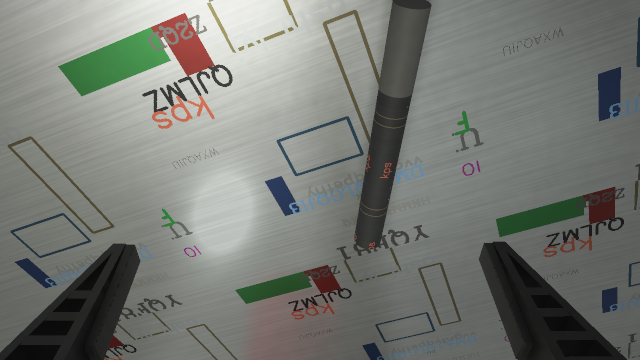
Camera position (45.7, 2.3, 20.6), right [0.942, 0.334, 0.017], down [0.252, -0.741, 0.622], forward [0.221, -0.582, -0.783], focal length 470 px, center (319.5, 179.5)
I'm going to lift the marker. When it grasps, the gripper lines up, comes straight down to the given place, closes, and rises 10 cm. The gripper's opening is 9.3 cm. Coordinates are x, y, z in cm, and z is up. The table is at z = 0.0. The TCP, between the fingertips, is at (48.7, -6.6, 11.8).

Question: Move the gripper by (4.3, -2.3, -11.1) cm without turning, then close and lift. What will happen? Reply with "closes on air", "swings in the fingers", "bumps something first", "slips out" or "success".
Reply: success
